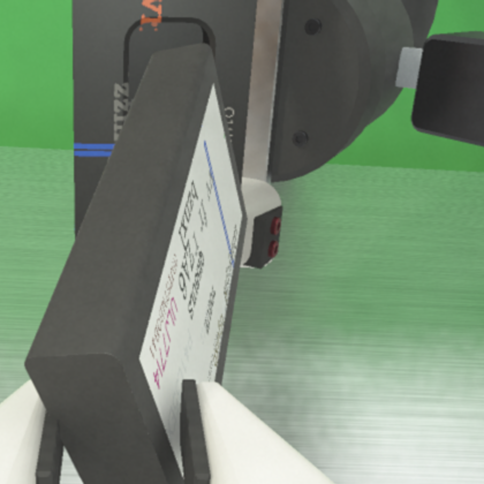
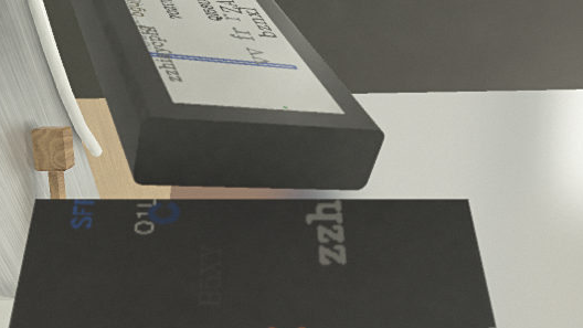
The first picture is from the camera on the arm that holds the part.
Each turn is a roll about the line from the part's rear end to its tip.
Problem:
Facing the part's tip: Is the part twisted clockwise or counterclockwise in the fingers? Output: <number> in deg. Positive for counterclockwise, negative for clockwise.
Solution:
-17
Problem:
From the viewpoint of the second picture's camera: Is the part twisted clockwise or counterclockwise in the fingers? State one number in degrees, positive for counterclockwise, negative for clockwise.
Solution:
-17
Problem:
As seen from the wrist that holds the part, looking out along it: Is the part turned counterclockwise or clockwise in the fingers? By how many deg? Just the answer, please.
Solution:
counterclockwise, 17°
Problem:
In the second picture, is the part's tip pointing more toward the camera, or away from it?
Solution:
toward
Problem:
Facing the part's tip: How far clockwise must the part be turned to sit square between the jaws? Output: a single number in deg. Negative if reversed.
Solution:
-17
